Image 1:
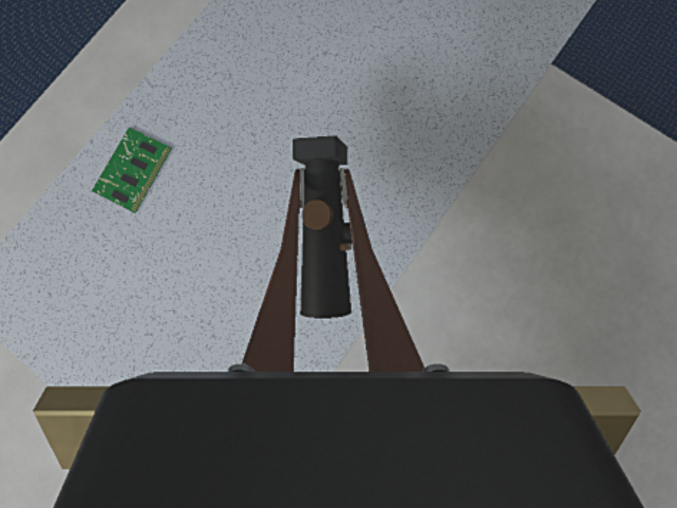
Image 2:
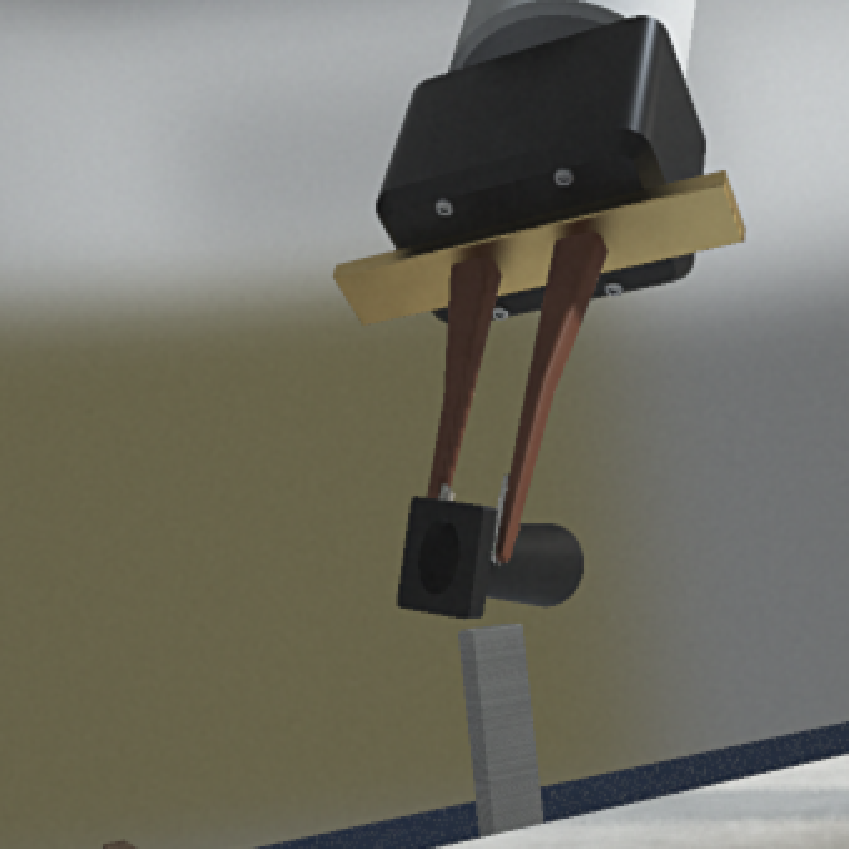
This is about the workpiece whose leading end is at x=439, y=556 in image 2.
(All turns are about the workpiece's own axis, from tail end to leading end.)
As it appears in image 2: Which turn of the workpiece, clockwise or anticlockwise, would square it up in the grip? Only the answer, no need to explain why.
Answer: Anticlockwise
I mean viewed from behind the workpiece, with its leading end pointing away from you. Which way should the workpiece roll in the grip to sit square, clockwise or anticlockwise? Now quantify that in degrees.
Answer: Clockwise, 15°
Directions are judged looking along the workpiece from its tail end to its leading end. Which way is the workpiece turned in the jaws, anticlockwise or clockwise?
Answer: Anticlockwise
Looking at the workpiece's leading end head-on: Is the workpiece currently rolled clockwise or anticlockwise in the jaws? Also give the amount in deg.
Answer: Clockwise, 15°
